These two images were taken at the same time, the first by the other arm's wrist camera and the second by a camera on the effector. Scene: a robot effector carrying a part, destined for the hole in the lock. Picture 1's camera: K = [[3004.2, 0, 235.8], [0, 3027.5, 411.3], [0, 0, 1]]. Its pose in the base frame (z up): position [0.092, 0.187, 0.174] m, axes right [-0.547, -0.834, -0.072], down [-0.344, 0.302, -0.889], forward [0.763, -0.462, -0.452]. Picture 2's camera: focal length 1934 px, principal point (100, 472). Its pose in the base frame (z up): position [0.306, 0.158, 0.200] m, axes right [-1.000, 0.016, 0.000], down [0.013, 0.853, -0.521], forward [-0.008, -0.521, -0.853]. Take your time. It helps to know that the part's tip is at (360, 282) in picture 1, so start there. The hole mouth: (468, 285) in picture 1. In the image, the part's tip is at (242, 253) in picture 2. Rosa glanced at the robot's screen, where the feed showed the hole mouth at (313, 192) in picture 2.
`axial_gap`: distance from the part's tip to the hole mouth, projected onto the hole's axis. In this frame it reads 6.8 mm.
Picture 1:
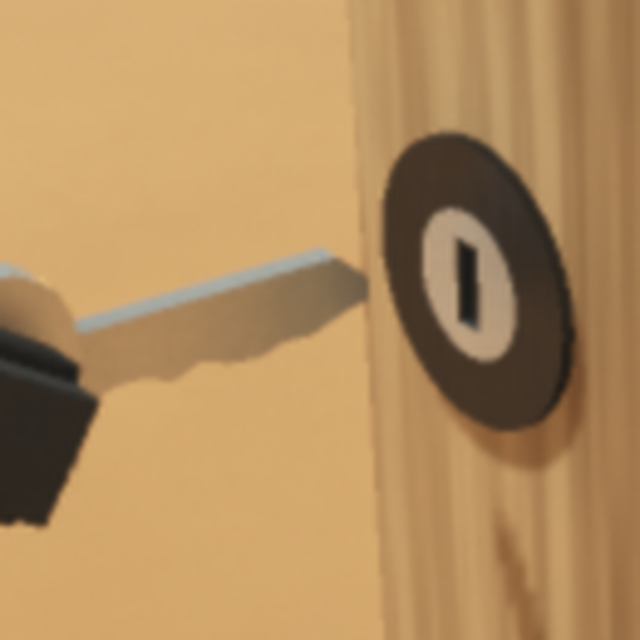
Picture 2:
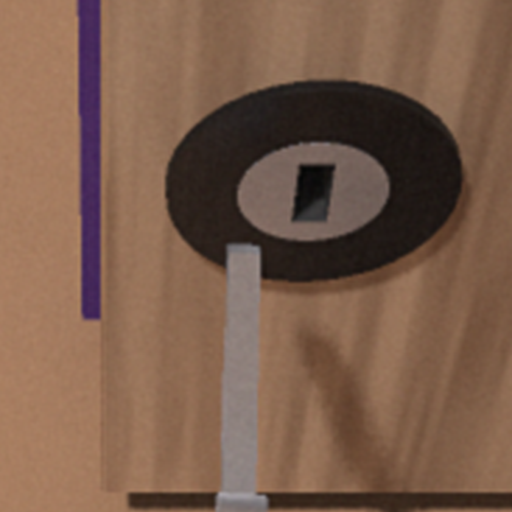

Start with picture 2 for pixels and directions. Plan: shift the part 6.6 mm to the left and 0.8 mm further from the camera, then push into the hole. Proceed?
No. That move goes the wrong way. Swing the part's tail end 3° to the right, pivoting on its tip. Shift the part 6.6 mm to the right and 0.8 mm further from the camera. Then slide it straight in.
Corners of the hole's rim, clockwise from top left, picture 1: (455, 235), (477, 247), (481, 334), (458, 321)
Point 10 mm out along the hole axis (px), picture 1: (373, 317)
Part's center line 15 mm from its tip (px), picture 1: (211, 328)
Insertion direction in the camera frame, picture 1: [0.84, -0.30, 0.45]
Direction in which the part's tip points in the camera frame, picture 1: [0.87, -0.28, 0.41]
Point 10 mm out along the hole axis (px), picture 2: (319, 281)
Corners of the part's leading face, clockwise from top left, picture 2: (228, 244), (258, 245), (256, 261), (227, 260)
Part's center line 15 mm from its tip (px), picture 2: (239, 394)
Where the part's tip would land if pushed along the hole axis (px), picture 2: (239, 192)
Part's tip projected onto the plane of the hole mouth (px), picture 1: (424, 261)

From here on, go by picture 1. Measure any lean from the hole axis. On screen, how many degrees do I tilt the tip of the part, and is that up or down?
2°, up

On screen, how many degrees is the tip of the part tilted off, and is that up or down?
2°, down

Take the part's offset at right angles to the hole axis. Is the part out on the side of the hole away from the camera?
Yes

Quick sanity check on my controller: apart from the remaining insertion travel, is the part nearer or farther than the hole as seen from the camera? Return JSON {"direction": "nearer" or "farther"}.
{"direction": "farther"}
